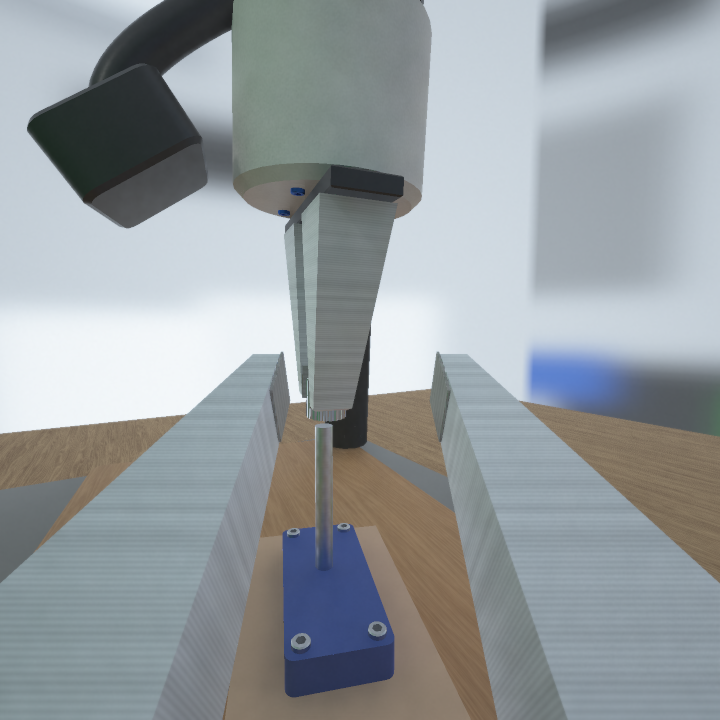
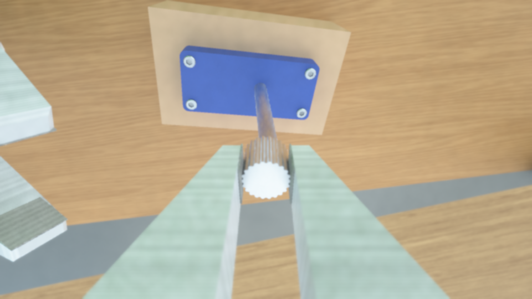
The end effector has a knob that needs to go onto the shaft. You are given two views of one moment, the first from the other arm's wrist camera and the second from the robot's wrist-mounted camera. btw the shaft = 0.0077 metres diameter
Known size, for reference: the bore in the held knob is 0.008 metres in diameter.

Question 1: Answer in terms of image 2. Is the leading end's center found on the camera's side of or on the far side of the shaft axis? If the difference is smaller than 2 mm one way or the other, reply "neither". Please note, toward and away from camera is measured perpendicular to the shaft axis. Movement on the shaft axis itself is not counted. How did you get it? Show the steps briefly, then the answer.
Image 2: leading end at x=266, y=154, shaft at x=268, y=145
Image 1: leading end at x=326, y=415, shaft at x=323, y=425
Let g be the gap along the axis, d the offset away from image 2's camera, and s the offset to the right in image 2
s ≈ -1.6 mm
In image 2 it looks 3.0 mm out along the axis: 0.56 g + 0.83 d + 0.01 s = 3.0
In image 1 it looks 4.2 mm out along the axis: 0.97 g + 0.08 d + 0.23 s = 4.2
Solving: g = 4.7 mm, d = 0.5 mm
Final answer: neither
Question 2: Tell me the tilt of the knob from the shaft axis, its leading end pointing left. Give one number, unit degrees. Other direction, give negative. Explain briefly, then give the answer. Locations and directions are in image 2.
Leading end at x=266, y=154
10 mm back along its center line: x=266, y=170
If it were straight, that would be at x=268, y=169
The difference has a component of 2.1 px left
At about 2.75 px/mm, that's 2.1 / 2.75 = 0.8 mm
Its tail end leans asin(0.8 / 10) = 5° that way, so its leading end points right
Final answer: -5
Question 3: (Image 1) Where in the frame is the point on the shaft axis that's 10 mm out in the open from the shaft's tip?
x=323, y=402
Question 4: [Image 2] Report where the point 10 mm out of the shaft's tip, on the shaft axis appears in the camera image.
x=271, y=160
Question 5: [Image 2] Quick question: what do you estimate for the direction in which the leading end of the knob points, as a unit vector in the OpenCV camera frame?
[0.00, -0.58, 0.82]
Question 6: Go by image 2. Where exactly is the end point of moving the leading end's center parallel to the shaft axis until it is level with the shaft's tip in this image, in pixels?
x=265, y=147
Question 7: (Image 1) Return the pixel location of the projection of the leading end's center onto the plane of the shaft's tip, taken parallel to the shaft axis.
x=326, y=426
